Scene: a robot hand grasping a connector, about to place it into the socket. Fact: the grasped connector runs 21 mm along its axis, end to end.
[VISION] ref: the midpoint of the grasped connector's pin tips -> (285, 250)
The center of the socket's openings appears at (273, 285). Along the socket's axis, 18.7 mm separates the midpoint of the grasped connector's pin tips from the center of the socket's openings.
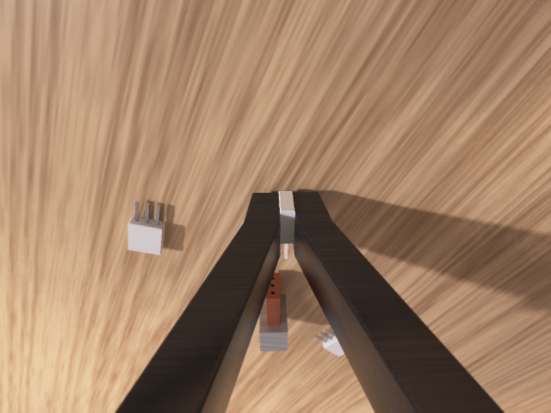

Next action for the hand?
Shift the connector 4.4 mm left. Then slide it straight in.

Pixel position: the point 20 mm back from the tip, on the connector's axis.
(286, 204)

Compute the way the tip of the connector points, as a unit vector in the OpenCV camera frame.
[0.00, 0.82, 0.58]

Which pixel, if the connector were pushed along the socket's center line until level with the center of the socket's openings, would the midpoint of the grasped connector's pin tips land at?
(284, 285)

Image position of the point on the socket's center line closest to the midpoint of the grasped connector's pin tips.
(272, 249)

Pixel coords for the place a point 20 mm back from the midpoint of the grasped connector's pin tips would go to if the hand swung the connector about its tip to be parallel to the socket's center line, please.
(286, 204)
